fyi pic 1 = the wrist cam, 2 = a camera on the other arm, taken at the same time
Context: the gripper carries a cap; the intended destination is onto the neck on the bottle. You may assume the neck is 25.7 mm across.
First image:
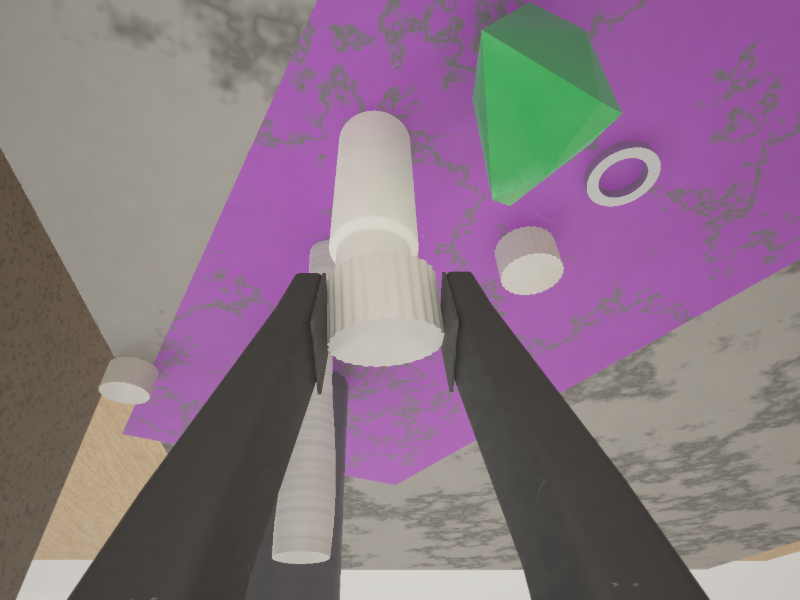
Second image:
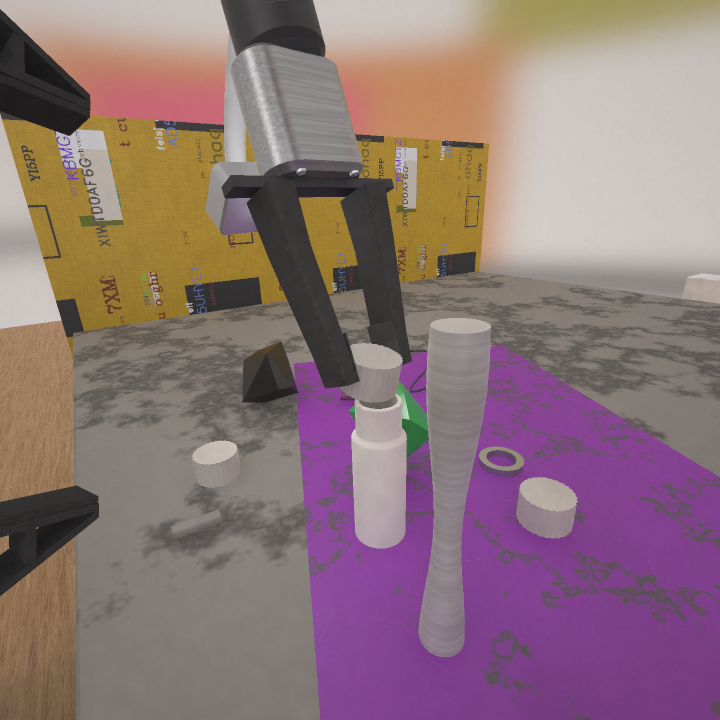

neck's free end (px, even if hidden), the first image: [373, 298]
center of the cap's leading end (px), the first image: [381, 283]
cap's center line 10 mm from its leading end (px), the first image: [384, 313]
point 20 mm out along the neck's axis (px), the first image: [373, 351]
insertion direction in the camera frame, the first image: [-0.03, -0.77, 0.64]
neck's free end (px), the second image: [378, 400]
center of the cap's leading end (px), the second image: [367, 387]
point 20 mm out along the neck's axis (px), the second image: [377, 365]
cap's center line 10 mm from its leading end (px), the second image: [370, 371]
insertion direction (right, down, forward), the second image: [0.03, 0.93, 0.36]
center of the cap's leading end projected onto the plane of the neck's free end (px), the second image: [367, 392]
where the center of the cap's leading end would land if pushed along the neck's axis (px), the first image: [381, 275]

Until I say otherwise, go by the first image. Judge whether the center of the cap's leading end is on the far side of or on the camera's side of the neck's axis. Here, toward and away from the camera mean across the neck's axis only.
camera's side

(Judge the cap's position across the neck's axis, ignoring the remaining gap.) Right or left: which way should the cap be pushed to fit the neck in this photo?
It should be pushed to the left.

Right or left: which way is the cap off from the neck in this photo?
It's off to the right.

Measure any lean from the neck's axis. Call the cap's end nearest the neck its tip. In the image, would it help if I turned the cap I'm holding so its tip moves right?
Yes

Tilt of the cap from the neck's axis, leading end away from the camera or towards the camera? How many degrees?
10° towards

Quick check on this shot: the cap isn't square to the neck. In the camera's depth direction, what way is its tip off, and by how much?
Toward the camera, 10°

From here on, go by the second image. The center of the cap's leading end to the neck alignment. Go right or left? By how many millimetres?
6 mm right

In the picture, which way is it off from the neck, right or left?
left
